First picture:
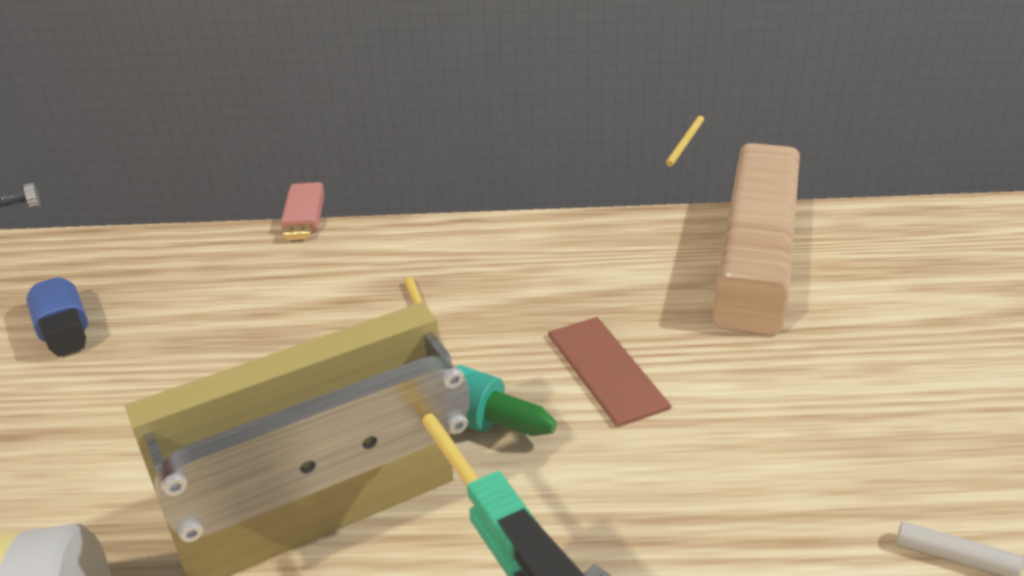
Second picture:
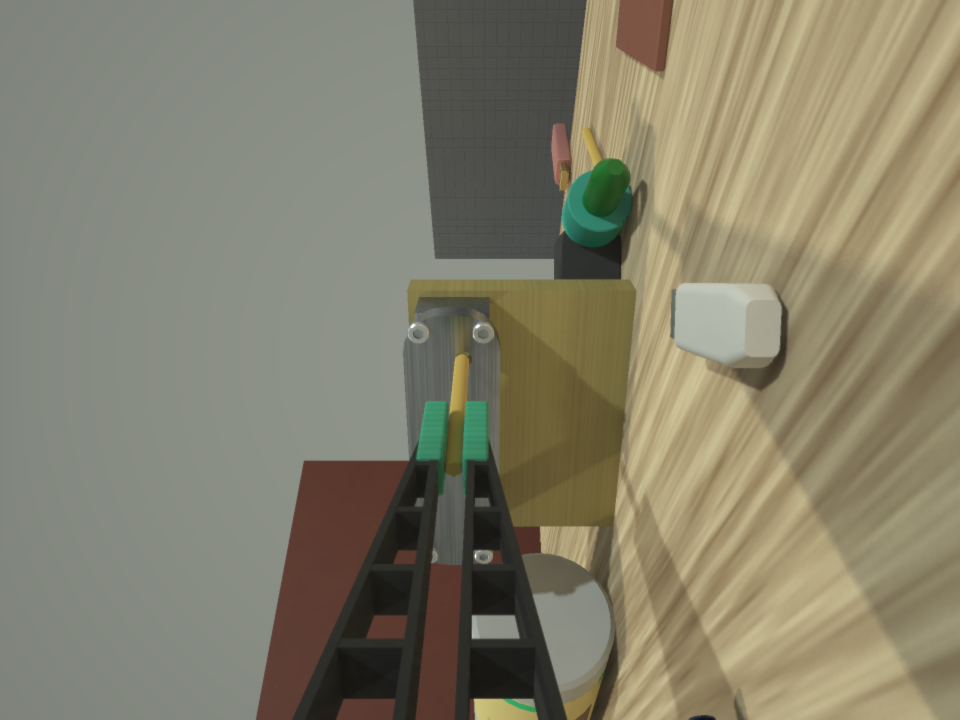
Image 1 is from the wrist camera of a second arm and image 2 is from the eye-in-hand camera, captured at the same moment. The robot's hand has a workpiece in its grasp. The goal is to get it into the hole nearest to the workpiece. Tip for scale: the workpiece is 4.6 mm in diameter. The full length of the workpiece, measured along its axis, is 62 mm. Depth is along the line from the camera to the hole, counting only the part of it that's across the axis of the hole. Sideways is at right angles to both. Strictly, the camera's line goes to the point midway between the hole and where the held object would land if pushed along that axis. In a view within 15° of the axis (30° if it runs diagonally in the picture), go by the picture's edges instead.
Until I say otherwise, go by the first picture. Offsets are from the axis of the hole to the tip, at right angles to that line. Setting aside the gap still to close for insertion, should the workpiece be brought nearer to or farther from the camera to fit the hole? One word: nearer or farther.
farther
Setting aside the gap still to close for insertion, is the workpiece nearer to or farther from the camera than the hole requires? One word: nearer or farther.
nearer
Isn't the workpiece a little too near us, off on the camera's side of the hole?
Yes
